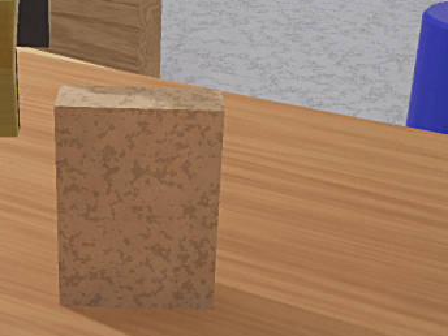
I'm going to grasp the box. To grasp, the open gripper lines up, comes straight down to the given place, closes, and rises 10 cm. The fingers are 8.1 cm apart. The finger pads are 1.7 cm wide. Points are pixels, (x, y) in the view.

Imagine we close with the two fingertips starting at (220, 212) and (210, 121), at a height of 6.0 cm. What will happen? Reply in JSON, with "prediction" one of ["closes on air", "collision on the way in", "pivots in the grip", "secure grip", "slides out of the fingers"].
{"prediction": "secure grip"}
